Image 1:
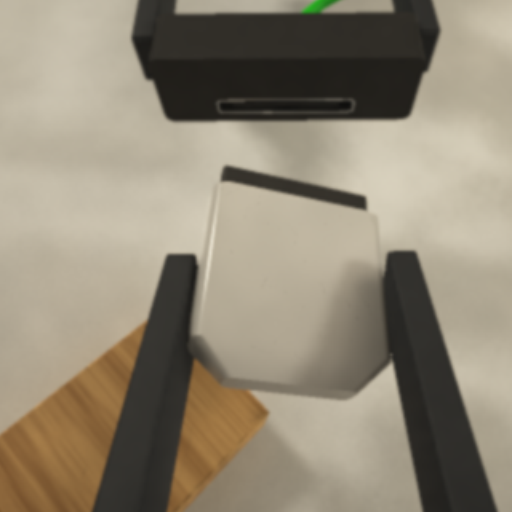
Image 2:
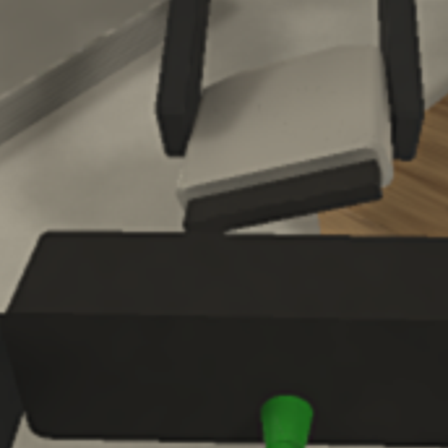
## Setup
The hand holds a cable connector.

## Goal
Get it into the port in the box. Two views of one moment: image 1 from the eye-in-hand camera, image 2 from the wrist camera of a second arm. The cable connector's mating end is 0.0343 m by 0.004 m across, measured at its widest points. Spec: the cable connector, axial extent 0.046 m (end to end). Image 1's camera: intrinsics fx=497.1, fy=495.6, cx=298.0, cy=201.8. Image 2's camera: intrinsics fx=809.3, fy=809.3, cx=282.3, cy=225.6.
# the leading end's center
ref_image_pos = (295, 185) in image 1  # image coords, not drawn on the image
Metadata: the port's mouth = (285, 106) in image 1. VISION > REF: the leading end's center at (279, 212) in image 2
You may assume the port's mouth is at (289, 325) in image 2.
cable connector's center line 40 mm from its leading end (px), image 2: (293, 85)
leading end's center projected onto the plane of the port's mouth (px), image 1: (294, 102)

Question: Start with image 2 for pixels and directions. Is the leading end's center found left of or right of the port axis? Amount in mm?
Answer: left, 2.3 mm

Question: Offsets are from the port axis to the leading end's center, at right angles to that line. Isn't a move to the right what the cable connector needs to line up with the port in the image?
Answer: Yes
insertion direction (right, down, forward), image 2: [-0.03, 0.59, -0.81]

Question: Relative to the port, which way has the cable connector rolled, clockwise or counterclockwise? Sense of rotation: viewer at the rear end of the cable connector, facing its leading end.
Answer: clockwise
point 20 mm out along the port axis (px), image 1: (286, 169)
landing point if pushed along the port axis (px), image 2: (273, 316)

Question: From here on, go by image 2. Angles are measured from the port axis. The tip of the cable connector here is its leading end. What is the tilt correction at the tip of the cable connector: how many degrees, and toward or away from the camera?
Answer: 5° toward the camera

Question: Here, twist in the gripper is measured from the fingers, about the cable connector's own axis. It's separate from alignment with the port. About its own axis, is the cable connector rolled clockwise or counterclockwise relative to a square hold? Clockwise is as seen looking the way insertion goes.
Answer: clockwise

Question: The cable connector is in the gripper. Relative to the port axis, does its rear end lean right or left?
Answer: right

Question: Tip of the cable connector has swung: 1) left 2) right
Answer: 1
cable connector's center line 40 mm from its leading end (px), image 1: (291, 357)
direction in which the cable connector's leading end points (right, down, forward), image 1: [0.02, -0.81, 0.59]

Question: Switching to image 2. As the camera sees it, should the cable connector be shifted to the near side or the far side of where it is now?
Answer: the far side

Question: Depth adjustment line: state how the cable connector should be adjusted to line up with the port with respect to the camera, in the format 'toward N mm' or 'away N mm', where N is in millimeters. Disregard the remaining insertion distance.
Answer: away 1.5 mm
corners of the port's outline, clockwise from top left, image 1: (217, 100), (353, 99), (351, 111), (220, 112)
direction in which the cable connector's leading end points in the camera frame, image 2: [-0.07, 0.66, -0.75]

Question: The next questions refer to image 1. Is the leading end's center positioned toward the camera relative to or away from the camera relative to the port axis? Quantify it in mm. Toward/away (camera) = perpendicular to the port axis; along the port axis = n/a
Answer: toward, 1.5 mm
